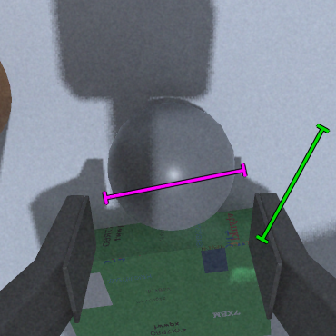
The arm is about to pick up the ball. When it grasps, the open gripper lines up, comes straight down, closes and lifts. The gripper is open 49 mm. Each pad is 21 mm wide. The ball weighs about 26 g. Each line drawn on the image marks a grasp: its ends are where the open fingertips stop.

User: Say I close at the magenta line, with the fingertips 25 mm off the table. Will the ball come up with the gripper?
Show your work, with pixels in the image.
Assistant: Open fingertips: (105, 197) and (244, 170)
Way in: clear.
The fingers overlap it by 18 mm from their tips.
Width at the pads: 41 mm
Once gripped, the pads press on it about 10° from head-on.
Weight: about 26 g
Center of mass: (171, 165), 5 mm horizontally from the middle of where it's gripped
The pads can hold that.
Answer: Yes
